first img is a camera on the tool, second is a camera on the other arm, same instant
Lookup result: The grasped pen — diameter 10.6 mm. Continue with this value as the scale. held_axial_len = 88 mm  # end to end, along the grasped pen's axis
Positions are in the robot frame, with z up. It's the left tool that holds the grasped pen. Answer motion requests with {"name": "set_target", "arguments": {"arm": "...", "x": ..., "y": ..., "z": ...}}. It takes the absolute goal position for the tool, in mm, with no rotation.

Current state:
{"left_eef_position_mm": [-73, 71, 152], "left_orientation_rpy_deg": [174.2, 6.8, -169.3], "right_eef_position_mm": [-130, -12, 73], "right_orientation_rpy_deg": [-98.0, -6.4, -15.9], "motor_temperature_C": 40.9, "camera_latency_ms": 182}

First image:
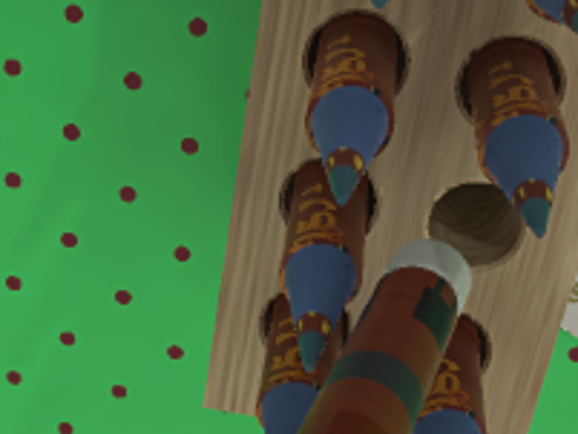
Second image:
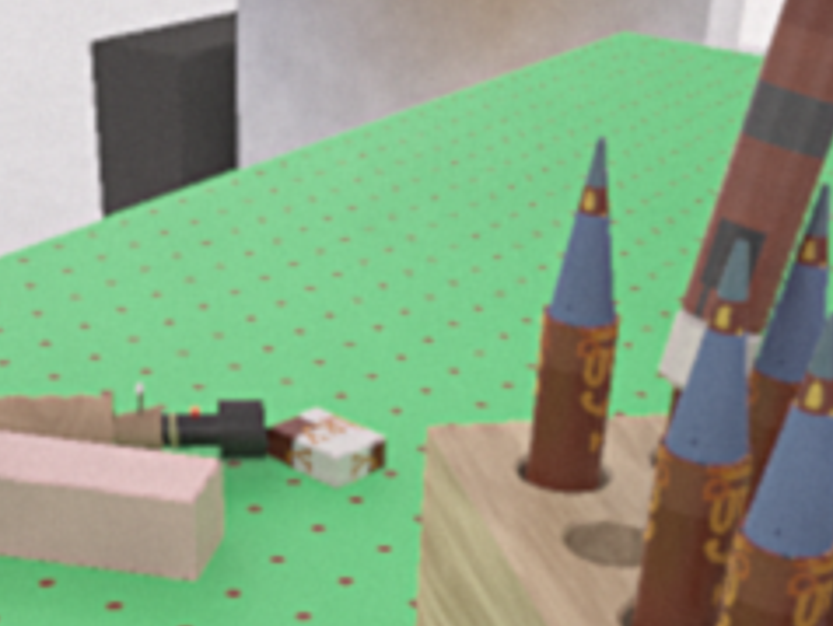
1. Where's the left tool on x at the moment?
-73
